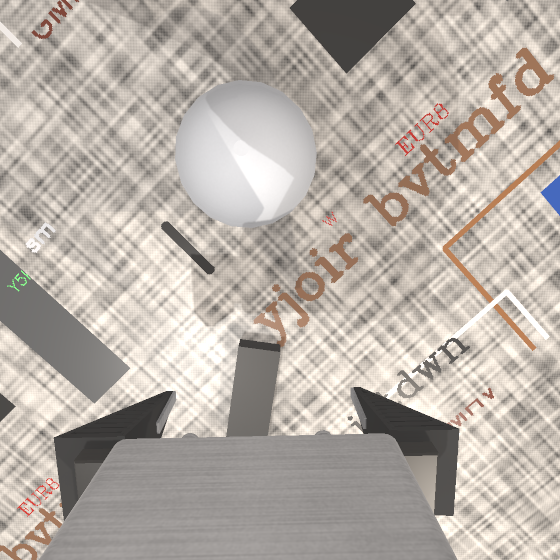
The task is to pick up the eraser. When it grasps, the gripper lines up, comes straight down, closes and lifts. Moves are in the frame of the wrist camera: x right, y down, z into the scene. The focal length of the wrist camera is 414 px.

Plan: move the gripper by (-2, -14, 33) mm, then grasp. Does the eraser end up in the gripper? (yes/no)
no

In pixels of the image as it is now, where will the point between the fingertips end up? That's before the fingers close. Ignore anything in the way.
(261, 344)

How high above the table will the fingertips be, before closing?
11 mm
